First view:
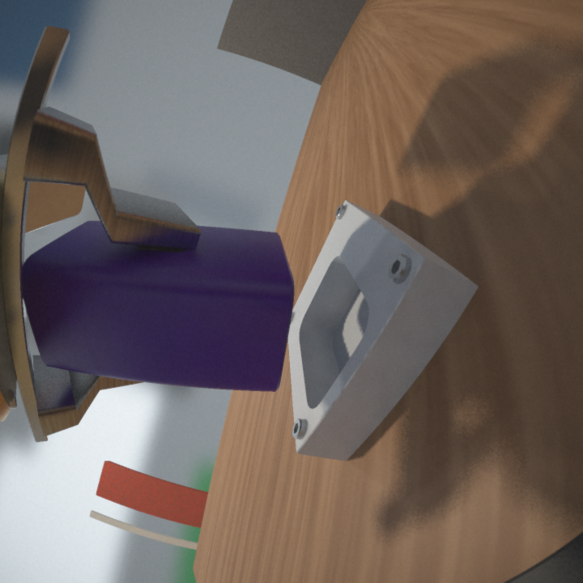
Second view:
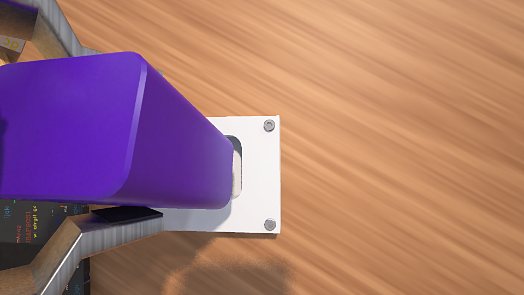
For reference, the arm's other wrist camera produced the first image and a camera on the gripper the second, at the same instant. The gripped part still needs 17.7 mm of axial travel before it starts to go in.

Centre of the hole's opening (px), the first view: (325, 324)
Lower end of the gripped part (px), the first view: (277, 304)
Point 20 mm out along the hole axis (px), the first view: (269, 305)
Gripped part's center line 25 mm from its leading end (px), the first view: (199, 298)
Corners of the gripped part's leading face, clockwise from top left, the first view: (278, 231), (296, 287), (277, 397), (267, 313)
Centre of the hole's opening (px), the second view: (199, 167)
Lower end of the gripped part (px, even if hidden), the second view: (186, 172)
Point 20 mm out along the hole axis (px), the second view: (185, 170)
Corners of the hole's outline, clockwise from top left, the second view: (158, 135), (241, 134), (242, 200), (158, 199)
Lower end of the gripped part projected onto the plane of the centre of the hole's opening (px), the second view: (199, 169)
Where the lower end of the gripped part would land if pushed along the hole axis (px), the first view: (327, 321)

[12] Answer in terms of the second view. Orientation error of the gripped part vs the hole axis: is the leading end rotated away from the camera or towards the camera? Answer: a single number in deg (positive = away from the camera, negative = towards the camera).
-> -1.6

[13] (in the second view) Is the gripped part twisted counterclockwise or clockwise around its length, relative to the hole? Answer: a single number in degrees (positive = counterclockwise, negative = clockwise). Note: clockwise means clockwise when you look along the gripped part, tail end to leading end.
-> 0.0

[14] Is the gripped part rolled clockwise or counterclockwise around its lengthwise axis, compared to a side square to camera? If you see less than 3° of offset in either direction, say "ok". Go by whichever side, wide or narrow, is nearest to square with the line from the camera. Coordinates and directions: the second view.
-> Counterclockwise

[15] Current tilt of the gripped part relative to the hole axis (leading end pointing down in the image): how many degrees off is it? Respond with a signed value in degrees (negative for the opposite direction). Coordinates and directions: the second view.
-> 15.3

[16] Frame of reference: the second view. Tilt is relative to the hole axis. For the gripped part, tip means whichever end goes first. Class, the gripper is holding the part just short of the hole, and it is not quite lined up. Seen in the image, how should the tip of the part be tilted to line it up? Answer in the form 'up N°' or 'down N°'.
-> up 15.3°

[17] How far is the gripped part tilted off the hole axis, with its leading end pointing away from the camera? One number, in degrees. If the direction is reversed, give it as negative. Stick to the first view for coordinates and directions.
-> -2.5
